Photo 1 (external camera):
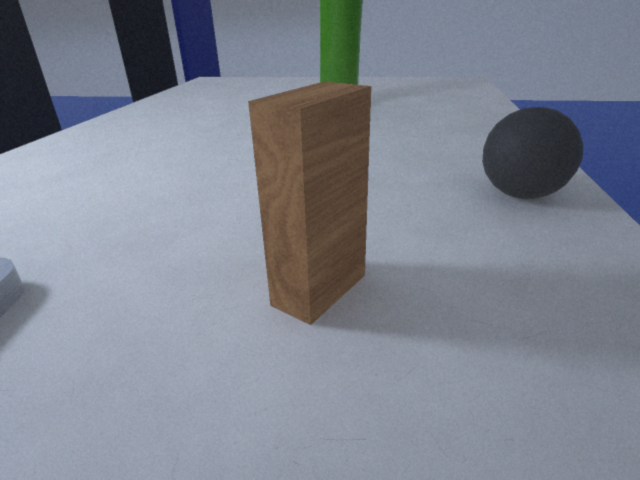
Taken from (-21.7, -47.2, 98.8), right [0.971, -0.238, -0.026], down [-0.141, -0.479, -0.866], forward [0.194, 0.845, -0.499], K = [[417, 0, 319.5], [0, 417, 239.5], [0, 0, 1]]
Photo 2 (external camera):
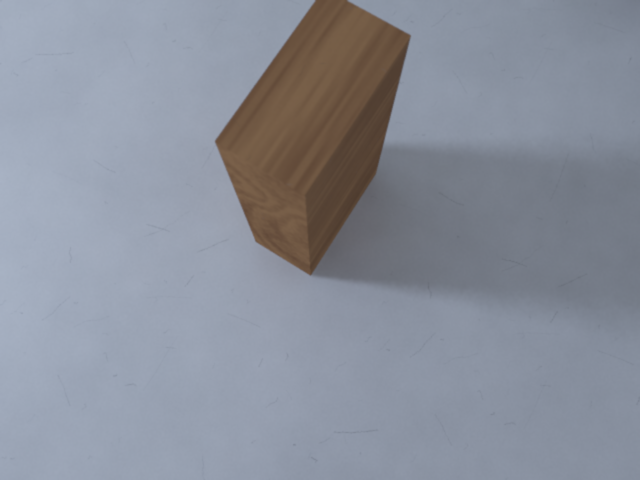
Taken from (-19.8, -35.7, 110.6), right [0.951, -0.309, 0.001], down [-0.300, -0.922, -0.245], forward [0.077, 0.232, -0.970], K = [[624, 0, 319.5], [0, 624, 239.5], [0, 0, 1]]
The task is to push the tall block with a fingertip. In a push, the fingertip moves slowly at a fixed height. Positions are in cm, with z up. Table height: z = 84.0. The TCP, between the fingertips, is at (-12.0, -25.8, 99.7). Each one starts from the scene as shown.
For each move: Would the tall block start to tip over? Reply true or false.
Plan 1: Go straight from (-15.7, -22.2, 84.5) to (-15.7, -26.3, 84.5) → false
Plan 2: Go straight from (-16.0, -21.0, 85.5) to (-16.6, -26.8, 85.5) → false
